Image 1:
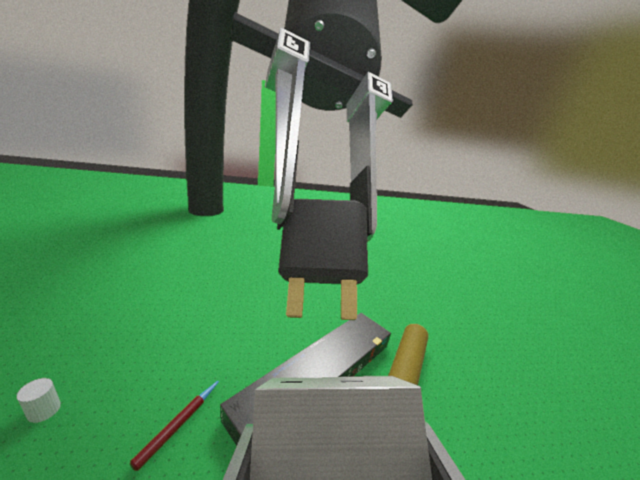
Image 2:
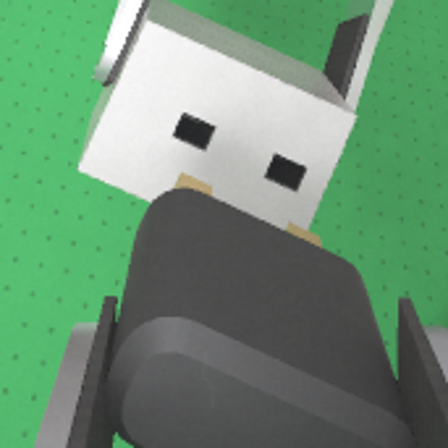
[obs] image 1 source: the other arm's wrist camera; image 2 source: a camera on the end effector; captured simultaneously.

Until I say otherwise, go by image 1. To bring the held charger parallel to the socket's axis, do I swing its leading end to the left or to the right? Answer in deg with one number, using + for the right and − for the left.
3
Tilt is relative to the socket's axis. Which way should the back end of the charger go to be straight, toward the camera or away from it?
Toward the camera, by 4°.
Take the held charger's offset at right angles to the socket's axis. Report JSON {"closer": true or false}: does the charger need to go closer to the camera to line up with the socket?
{"closer": true}
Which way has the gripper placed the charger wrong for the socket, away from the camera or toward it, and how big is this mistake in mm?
Away from the camera, 2.9 mm.
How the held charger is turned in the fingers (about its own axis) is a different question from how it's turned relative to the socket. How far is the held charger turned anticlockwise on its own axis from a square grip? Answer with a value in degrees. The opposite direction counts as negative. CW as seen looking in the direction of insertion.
-24
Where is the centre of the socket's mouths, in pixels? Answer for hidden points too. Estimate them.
(321, 381)
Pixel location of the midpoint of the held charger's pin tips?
(321, 318)
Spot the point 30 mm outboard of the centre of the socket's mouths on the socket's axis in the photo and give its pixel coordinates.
(320, 299)
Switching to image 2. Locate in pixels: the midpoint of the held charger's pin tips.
(245, 212)
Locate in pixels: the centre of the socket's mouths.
(240, 152)
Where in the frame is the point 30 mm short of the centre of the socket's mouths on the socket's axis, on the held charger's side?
(258, 216)
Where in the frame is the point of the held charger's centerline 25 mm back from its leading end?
(251, 295)
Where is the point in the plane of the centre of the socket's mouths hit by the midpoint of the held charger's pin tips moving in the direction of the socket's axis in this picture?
(233, 164)
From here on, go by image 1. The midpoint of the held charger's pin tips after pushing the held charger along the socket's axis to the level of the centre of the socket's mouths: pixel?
(322, 380)
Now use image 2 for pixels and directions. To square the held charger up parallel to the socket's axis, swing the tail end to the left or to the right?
right
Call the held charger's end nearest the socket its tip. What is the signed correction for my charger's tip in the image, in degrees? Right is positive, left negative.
-5°
